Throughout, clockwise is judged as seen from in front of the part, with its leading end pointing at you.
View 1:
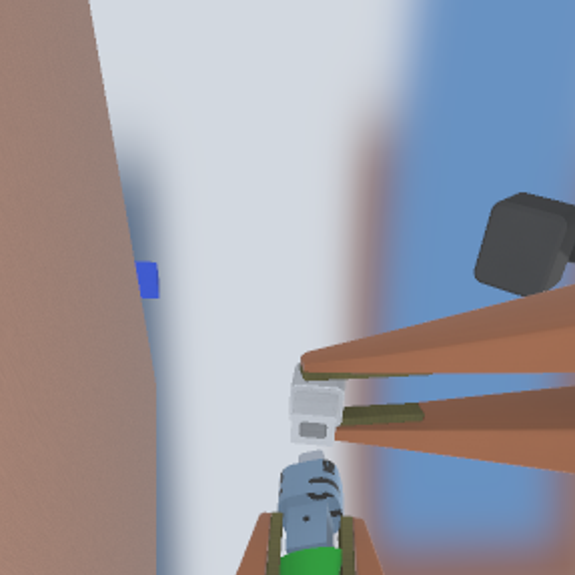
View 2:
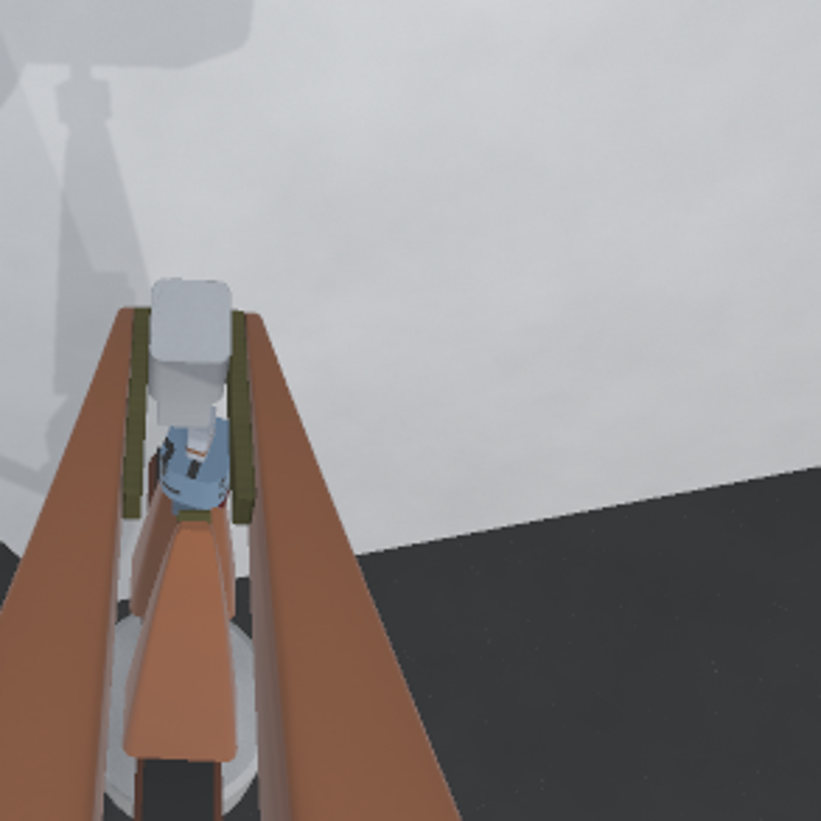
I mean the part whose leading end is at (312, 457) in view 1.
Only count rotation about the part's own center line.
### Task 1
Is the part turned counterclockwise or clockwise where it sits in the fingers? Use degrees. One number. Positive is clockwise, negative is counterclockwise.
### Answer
18
